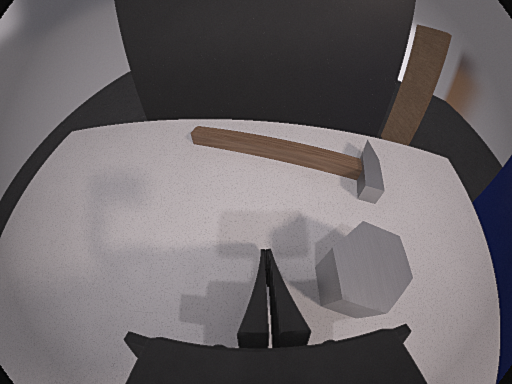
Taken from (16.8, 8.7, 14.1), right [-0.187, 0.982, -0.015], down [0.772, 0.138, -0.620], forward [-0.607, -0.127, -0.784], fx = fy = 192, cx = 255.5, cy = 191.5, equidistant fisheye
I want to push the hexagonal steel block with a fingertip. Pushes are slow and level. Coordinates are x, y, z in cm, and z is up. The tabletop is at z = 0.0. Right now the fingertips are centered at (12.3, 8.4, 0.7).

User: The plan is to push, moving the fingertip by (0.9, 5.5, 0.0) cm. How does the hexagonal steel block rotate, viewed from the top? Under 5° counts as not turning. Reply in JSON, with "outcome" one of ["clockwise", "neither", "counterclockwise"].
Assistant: {"outcome": "neither"}
